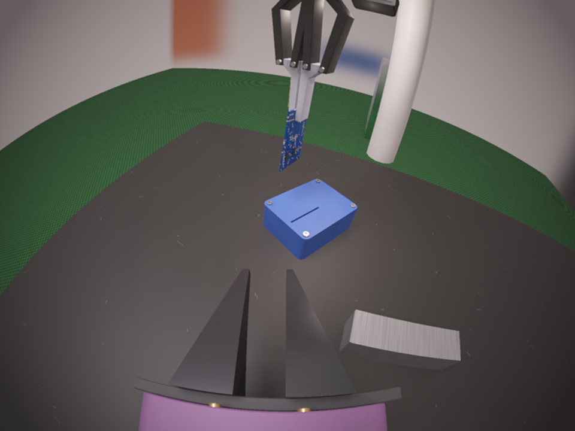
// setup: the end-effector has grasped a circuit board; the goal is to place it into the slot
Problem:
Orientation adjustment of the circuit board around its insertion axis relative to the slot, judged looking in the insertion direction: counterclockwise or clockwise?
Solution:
clockwise
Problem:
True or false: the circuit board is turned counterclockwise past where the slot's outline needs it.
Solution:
True
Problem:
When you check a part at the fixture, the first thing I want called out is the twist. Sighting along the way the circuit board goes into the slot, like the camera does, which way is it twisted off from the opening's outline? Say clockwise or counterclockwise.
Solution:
counterclockwise
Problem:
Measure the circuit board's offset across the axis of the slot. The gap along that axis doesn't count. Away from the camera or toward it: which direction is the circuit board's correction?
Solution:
Toward the camera.
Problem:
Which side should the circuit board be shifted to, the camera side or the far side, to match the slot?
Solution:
The camera side, 37.3 mm.
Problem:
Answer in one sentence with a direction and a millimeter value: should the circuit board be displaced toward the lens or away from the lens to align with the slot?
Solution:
It should be displaced 37.3 mm toward the lens.
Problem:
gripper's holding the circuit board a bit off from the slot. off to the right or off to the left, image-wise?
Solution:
to the left
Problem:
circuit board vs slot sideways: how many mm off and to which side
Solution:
25.0 mm, left
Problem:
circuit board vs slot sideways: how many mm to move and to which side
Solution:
25.0 mm, right
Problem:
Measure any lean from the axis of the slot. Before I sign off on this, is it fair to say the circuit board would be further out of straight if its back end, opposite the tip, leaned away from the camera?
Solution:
Yes
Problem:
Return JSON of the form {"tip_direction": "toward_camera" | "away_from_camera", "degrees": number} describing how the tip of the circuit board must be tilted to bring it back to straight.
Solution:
{"tip_direction": "away_from_camera", "degrees": 3}
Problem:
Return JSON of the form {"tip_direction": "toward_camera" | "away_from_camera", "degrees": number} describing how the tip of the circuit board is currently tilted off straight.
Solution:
{"tip_direction": "toward_camera", "degrees": 3}
